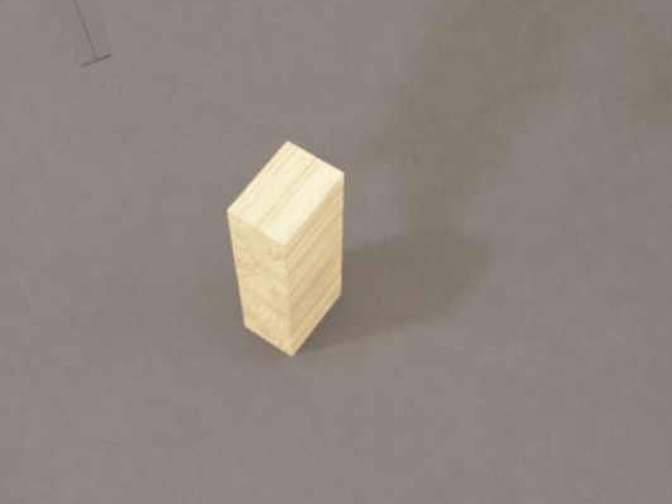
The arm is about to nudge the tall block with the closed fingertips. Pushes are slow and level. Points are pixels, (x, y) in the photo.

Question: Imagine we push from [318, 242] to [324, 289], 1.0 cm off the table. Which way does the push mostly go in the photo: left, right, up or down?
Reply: down

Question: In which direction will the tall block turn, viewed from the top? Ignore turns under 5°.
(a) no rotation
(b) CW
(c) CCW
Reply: b
